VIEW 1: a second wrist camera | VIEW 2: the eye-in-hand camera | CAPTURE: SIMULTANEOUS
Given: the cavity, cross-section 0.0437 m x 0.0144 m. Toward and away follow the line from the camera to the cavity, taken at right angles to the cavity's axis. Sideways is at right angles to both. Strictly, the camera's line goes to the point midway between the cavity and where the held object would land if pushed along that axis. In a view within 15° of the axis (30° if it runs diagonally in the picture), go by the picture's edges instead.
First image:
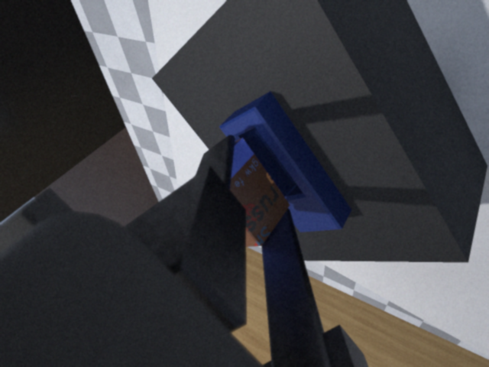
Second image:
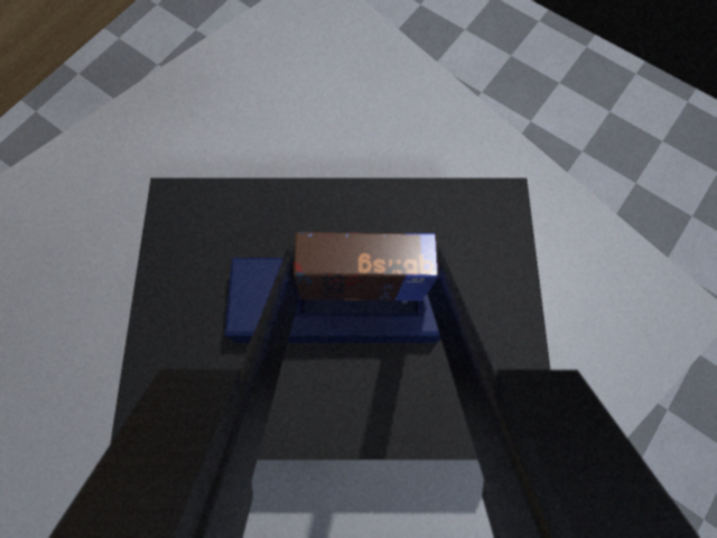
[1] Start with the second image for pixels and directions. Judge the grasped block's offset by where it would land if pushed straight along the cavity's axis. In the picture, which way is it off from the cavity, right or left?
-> right
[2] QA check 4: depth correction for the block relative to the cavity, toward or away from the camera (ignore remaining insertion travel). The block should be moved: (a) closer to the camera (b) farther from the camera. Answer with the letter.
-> a
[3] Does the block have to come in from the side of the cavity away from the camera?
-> Yes
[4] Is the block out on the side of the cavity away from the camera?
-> Yes
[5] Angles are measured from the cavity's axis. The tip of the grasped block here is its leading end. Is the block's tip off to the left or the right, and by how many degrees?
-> The left, 2°
